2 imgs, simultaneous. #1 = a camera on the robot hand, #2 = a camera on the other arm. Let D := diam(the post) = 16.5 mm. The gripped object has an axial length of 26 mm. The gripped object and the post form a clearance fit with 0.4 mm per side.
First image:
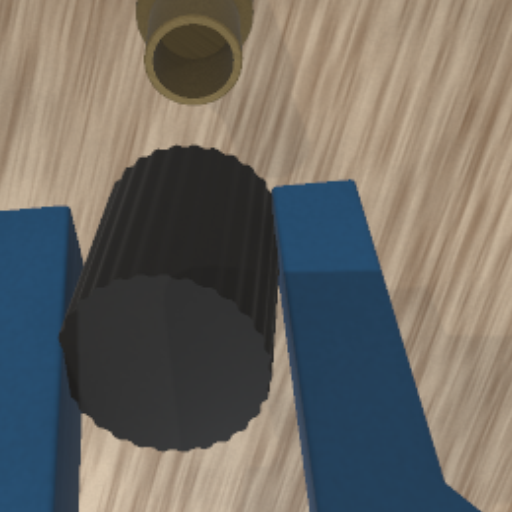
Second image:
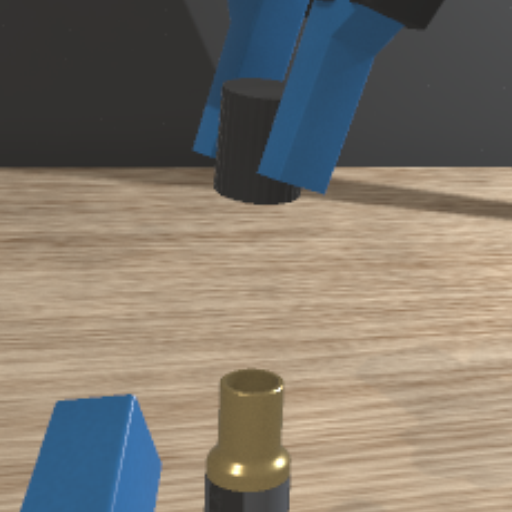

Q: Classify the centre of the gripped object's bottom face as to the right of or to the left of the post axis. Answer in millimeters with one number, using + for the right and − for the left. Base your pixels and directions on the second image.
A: -0.8
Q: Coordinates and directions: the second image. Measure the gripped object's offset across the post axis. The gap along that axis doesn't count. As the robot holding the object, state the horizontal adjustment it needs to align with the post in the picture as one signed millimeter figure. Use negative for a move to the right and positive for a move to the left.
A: -0.8 mm
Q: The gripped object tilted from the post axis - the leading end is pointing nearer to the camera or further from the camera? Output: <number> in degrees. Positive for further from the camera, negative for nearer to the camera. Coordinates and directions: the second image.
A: 5
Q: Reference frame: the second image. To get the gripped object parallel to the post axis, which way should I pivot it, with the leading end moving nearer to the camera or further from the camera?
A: Nearer
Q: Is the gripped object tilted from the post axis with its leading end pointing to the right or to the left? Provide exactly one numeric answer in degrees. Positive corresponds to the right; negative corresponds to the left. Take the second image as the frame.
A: -3
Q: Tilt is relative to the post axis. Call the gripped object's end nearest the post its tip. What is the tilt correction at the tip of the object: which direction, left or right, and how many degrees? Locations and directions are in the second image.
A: Right, 3°
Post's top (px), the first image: [193, 61]
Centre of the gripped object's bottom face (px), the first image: [193, 223]
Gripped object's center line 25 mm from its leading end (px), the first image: [164, 361]
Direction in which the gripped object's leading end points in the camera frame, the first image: [0.13, -0.35, 0.93]
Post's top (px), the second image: [252, 381]
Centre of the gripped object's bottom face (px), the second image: [257, 190]
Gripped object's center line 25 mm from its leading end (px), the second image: [267, 91]
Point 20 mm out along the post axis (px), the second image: [255, 307]
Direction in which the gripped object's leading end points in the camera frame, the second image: [-0.13, 0.95, 0.30]
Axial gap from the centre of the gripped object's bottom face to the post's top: 50.5 mm
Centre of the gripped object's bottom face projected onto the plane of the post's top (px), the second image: [249, 380]
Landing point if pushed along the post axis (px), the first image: [196, 58]
